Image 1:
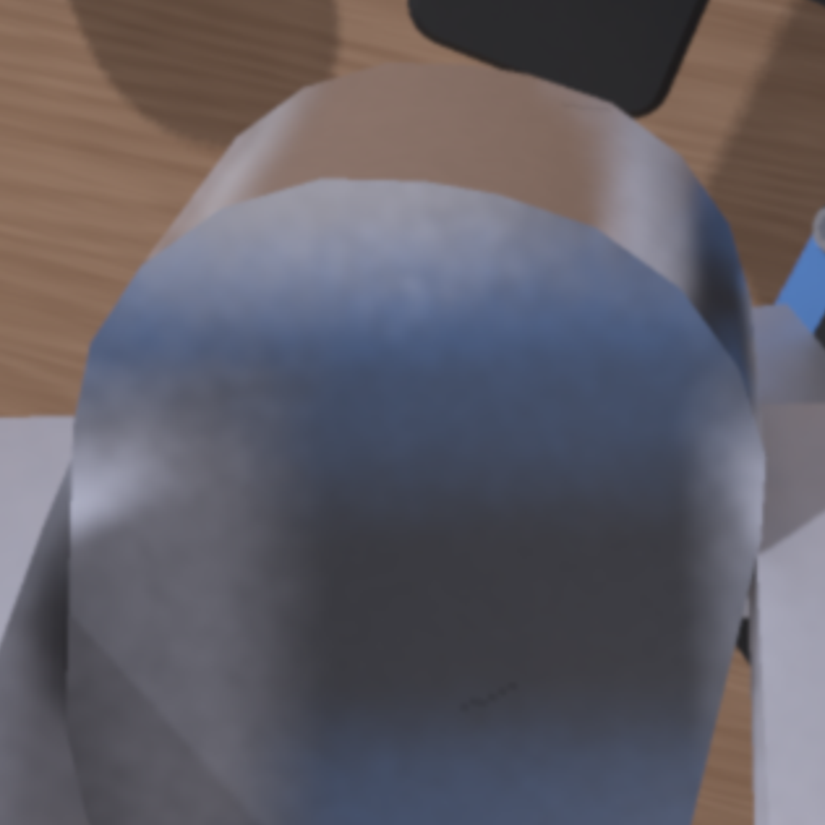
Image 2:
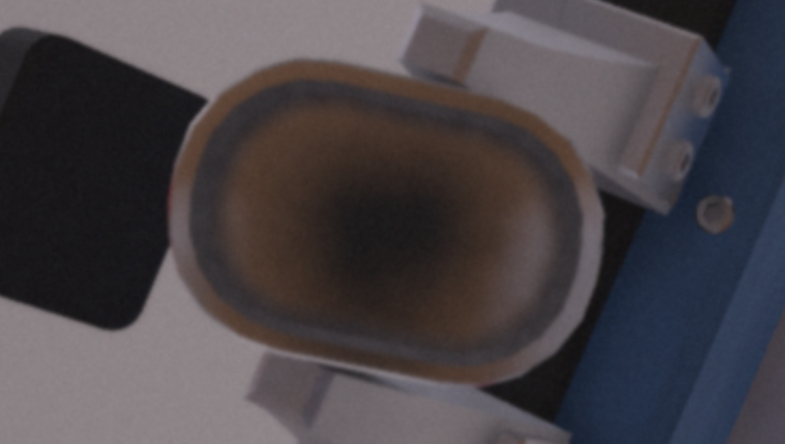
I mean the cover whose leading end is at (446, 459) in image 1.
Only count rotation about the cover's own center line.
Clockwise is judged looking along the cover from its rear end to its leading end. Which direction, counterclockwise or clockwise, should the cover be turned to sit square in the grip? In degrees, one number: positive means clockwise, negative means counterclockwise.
-12

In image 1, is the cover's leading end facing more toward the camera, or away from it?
Away
